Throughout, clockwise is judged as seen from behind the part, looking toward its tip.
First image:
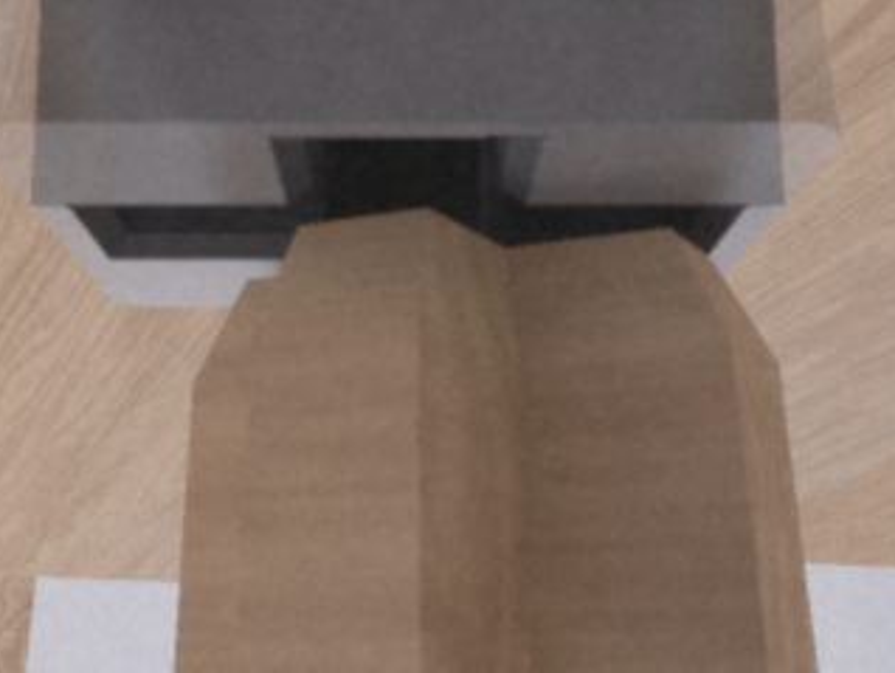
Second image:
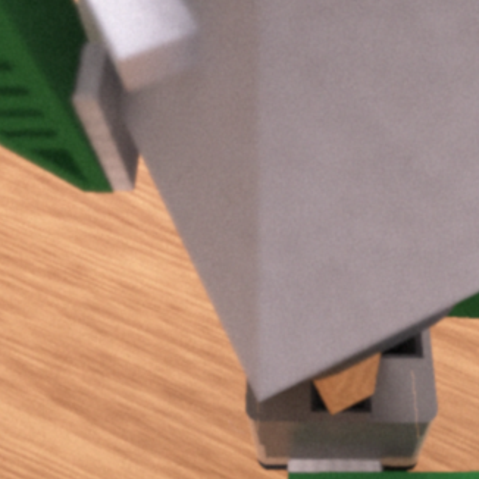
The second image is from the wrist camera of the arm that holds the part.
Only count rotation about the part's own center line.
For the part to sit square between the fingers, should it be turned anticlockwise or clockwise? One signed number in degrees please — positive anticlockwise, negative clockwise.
-27.4
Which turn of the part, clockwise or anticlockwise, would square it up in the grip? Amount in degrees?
clockwise, 27.4°
